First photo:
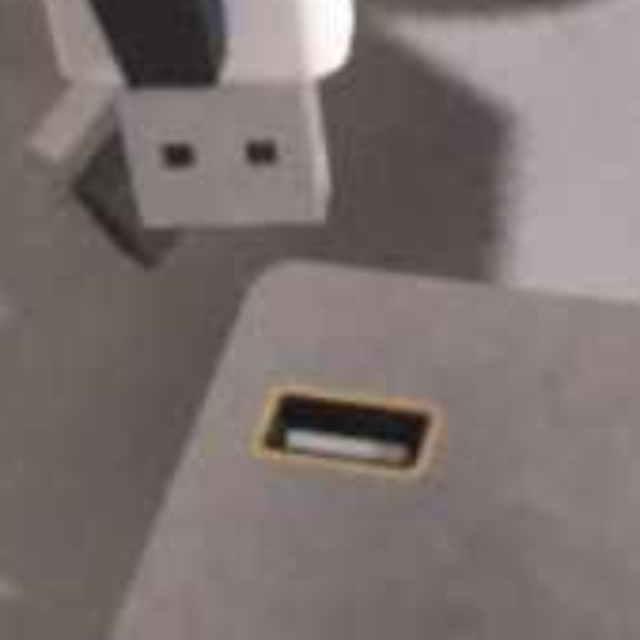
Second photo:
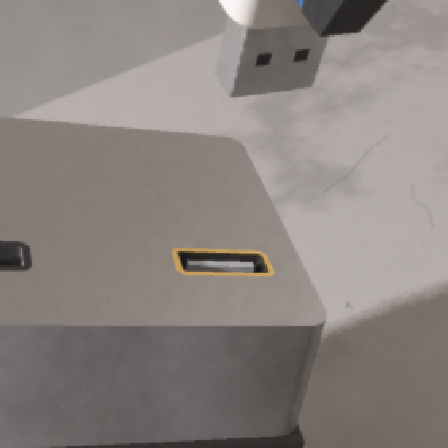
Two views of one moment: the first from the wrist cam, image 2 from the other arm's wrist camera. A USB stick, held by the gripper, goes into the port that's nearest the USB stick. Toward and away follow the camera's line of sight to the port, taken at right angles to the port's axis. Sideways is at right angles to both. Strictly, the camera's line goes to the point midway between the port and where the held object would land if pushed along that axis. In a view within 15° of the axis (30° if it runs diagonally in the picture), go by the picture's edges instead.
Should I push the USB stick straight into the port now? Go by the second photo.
Not yet. Swing the USB stick's rear end 4° left and 17° away from the camera, pivoting on its tip. Turn it 16° clockwise, as seen from its rear end. Move the USB stick 0.9 mm left. Then push it straight in.
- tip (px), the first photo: (236, 207)
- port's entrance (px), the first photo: (346, 431)
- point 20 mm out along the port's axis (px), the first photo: (277, 278)
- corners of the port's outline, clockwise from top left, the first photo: (280, 392), (434, 413), (414, 471), (259, 448)
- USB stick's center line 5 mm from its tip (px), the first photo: (225, 144)
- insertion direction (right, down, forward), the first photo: [0.14, 0.53, 0.84]
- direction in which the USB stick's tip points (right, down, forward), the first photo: [0.03, 0.75, 0.66]
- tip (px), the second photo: (264, 81)
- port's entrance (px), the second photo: (223, 262)
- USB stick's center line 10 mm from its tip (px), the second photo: (282, 15)
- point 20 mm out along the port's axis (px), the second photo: (247, 134)
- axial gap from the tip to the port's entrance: 27.4 mm
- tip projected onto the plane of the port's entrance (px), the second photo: (229, 263)
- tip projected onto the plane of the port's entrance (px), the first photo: (337, 427)
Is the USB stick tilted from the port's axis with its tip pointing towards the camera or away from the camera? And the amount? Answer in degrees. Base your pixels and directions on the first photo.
13° towards
